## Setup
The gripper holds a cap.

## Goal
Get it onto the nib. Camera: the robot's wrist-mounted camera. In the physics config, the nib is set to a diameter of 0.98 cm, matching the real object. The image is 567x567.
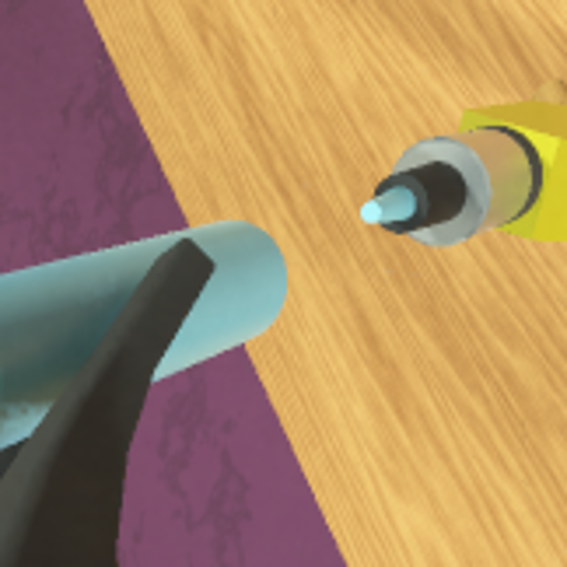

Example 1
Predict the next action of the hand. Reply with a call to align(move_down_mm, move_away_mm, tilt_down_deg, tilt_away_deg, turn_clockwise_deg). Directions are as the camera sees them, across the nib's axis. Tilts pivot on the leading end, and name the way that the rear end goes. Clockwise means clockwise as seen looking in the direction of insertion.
align(-2.8, -1.7, 0, 0, 0)
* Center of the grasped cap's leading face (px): (232, 280)
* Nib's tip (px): (370, 212)
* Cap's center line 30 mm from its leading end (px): (67, 336)
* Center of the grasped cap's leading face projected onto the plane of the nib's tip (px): (365, 235)
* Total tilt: 0°
